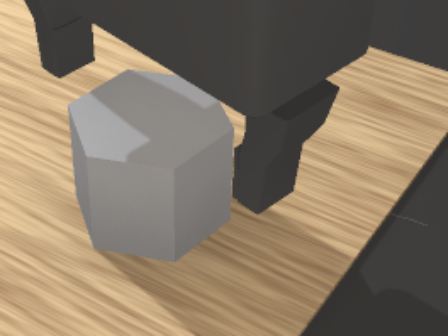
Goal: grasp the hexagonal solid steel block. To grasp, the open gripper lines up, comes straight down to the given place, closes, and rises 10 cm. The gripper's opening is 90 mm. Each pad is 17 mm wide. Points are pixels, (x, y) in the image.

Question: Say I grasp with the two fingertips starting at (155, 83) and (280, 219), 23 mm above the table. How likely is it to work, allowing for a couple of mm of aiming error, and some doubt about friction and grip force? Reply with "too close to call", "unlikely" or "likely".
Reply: unlikely
